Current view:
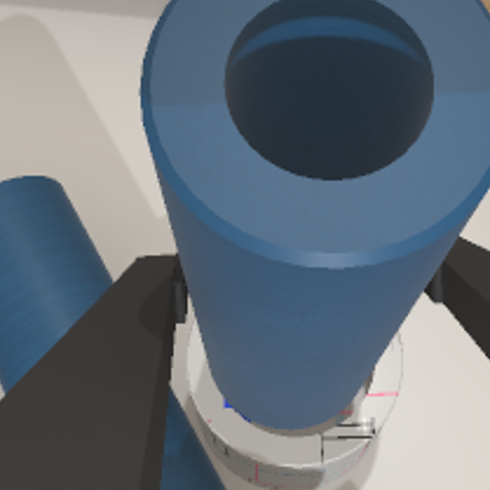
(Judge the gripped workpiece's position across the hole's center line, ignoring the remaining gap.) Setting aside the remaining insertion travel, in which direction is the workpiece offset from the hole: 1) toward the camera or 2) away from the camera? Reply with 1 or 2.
1
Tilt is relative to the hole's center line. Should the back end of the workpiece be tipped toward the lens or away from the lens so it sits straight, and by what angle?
Away from the lens, 5.0°
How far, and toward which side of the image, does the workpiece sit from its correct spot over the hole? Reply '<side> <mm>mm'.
left 1.4mm
